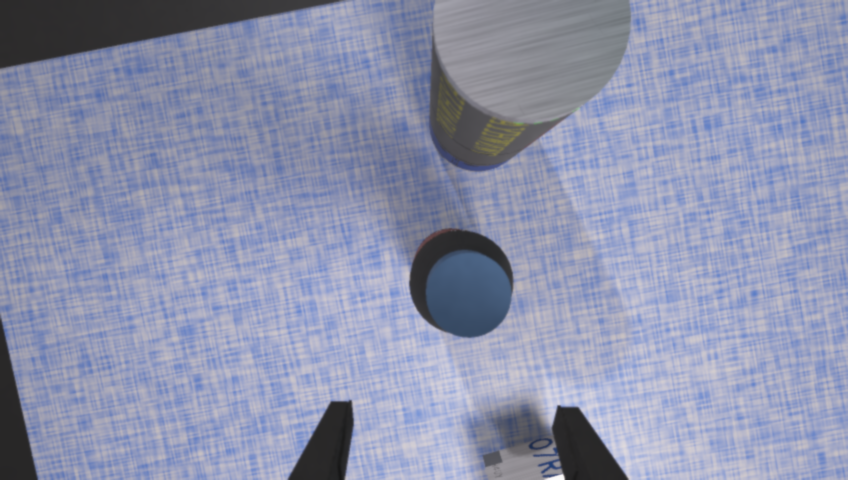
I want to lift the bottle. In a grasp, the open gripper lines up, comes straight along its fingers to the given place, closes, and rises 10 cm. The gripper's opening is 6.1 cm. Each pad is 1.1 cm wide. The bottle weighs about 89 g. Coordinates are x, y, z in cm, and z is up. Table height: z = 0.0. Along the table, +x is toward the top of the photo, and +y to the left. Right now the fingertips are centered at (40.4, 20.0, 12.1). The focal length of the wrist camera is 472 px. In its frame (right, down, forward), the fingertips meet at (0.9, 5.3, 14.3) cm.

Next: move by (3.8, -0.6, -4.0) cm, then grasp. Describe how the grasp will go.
It's held firmly, and lifts cleanly.

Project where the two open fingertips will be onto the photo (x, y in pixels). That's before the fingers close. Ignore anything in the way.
(384, 273) and (542, 277)

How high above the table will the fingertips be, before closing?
8.1 cm

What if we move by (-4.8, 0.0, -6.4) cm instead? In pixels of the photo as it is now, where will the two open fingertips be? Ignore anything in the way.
(375, 460) and (513, 464)

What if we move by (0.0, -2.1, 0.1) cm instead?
(421, 413) and (624, 418)
